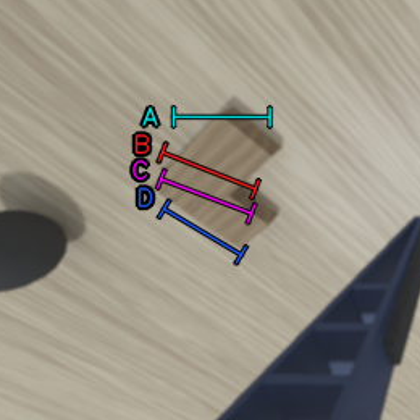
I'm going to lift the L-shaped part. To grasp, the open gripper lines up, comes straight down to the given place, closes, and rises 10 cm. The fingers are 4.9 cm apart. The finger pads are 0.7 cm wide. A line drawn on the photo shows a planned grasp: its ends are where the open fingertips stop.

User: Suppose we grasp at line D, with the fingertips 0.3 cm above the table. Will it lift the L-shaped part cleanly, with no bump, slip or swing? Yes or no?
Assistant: No
